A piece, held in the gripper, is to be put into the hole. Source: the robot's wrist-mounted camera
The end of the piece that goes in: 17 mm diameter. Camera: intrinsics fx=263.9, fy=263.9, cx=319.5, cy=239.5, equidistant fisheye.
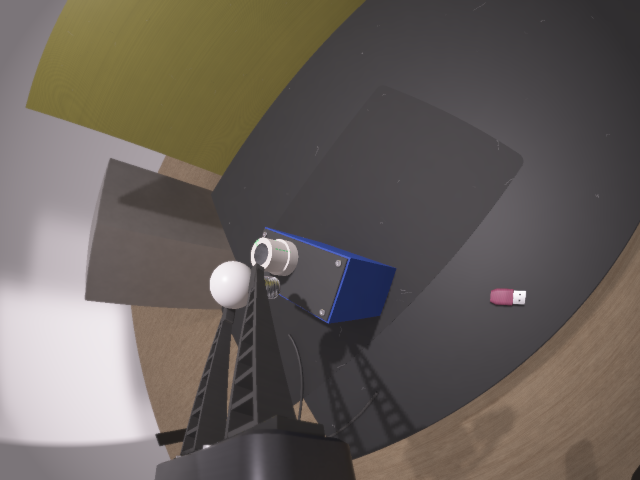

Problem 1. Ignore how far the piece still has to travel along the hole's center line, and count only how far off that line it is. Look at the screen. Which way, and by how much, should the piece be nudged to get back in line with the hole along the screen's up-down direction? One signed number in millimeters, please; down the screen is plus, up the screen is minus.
-25 mm

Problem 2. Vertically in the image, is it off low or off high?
Low

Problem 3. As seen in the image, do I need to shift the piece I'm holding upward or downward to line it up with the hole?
upward

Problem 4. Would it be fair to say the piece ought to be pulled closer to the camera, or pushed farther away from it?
pushed
